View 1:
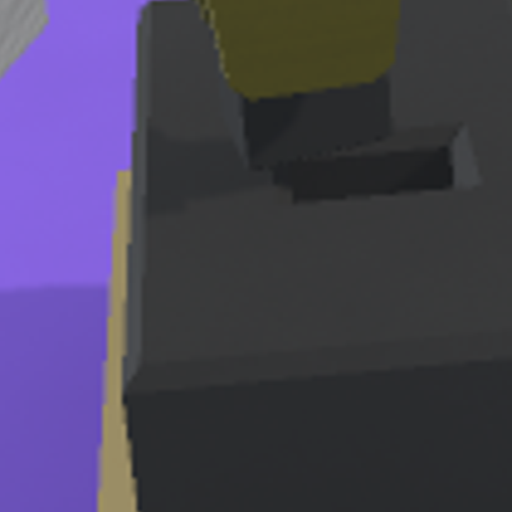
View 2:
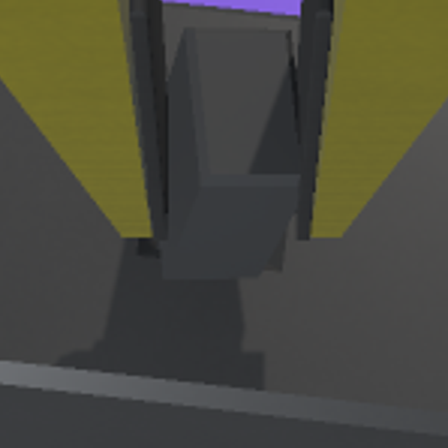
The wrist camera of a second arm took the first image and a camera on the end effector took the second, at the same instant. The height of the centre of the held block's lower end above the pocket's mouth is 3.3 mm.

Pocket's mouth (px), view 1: [373, 162]
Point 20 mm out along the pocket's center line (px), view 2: [219, 57]

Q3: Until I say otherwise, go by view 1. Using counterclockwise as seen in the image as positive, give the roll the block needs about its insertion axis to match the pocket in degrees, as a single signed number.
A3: -13
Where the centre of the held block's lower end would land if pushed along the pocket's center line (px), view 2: [203, 228]
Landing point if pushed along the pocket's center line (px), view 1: [310, 164]
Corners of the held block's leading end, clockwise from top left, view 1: [233, 125], [358, 95], [383, 139], [254, 171]
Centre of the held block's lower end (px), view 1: [307, 132]
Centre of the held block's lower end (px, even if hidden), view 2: [202, 212]

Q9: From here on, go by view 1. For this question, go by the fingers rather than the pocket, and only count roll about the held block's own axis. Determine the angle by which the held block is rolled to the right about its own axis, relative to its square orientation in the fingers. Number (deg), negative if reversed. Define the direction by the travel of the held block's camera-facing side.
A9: 6
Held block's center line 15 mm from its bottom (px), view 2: [234, 135]

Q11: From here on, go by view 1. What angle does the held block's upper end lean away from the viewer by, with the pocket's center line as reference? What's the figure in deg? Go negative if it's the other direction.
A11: -12

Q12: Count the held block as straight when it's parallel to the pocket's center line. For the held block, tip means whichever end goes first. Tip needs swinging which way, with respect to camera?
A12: Toward the camera.
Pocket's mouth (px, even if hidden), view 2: [221, 173]

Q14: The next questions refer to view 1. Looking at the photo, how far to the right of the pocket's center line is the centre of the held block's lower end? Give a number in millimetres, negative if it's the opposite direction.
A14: -6.1

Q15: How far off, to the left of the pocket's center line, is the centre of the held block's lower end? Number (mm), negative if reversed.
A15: 6.1

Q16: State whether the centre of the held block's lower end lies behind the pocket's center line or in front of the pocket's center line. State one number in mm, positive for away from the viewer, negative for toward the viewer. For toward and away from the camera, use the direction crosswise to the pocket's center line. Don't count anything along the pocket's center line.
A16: 0.9

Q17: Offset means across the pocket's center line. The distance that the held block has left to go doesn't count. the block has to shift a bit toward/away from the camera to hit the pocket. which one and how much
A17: toward, 0.9 mm
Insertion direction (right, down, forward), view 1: [0.10, 0.88, 0.46]
